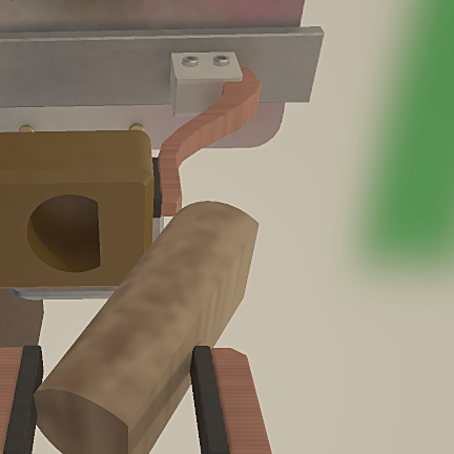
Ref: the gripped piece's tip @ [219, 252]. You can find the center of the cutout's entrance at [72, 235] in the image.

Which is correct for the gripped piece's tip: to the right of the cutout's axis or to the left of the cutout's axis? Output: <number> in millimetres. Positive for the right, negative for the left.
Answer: 23.3
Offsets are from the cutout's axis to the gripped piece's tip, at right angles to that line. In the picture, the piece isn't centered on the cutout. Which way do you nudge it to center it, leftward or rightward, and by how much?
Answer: Leftward, 23.3 mm
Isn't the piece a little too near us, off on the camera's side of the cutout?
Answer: Yes
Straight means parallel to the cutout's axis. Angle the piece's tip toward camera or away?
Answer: away
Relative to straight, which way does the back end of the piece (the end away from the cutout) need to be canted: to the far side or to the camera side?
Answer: Camera side
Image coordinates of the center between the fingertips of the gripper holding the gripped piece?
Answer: [116, 357]
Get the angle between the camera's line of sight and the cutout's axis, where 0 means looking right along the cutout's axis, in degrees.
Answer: 34 deg
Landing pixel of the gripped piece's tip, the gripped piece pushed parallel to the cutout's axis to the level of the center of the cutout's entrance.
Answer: [203, 168]
